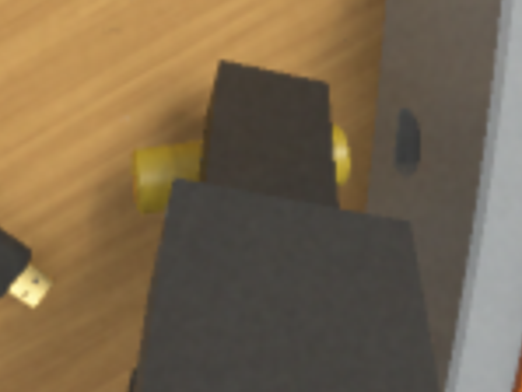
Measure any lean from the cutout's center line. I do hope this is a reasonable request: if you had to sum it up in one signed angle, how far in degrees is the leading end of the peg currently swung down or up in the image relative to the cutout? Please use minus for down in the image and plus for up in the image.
+6.2°
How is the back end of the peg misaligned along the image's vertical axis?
Tilted down
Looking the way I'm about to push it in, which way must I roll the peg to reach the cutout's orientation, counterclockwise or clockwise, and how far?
Counterclockwise, 23.5°.
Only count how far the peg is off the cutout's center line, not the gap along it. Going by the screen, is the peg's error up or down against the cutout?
The error is down on the screen.
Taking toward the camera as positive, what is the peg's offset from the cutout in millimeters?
-3 mm
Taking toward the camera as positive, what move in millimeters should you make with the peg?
3 mm
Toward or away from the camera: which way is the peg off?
Away from the camera
